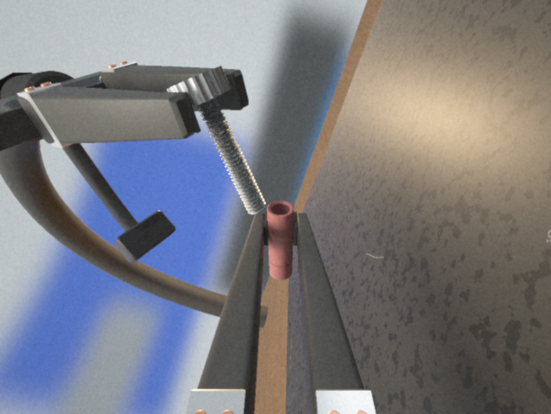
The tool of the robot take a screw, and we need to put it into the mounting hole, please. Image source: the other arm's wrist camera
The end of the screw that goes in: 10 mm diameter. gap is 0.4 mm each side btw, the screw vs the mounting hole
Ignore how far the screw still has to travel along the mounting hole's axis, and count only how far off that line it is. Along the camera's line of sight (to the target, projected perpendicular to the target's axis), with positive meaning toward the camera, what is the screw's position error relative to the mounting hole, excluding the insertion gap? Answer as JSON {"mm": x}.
{"mm": 15}
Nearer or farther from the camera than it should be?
nearer
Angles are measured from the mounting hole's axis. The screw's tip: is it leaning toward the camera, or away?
toward
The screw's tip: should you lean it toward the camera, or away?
away
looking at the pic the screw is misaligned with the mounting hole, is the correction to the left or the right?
to the right
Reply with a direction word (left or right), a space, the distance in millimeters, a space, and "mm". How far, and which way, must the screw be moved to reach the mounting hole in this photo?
right 12 mm
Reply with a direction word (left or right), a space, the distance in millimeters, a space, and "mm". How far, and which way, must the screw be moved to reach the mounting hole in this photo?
right 12 mm
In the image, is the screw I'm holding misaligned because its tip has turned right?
Yes
